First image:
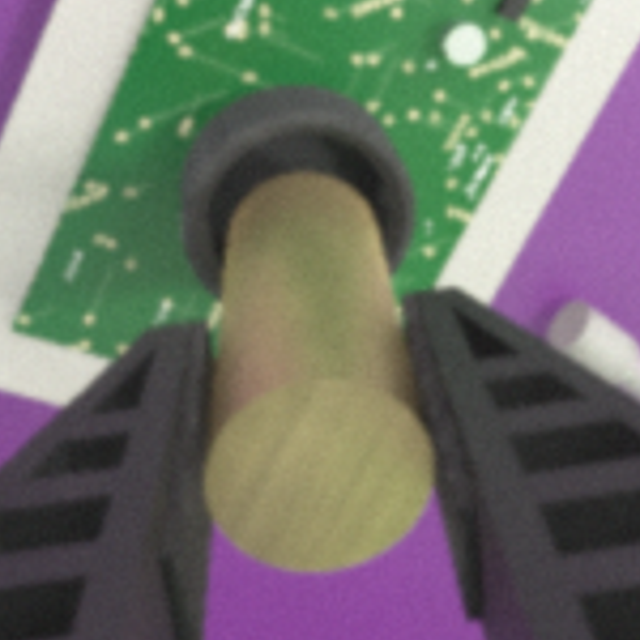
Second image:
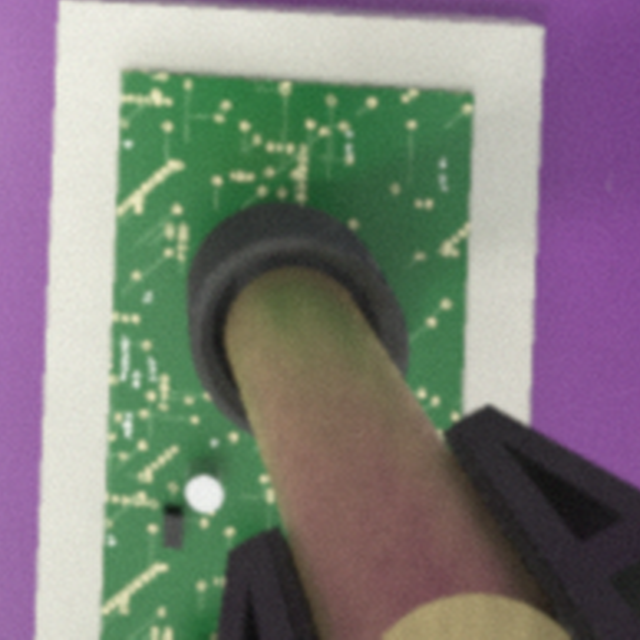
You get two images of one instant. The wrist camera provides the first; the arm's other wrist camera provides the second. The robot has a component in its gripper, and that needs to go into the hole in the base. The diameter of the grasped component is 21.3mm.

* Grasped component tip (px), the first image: (303, 242)
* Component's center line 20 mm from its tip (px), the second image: (339, 430)
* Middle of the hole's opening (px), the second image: (298, 344)
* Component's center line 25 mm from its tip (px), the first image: (309, 328)

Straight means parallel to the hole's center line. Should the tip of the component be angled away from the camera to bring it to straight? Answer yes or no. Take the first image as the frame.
no

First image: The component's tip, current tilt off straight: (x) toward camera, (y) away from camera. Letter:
y
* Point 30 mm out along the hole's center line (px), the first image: (334, 335)
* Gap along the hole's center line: 1.3 mm
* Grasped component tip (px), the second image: (293, 335)
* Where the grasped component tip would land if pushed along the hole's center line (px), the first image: (302, 238)
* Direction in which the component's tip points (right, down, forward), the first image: [-0.12, -0.32, 0.94]
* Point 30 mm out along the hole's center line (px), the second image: (348, 502)
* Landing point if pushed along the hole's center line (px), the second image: (292, 330)

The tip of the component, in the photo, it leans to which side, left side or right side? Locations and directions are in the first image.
right
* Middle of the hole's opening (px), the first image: (302, 223)
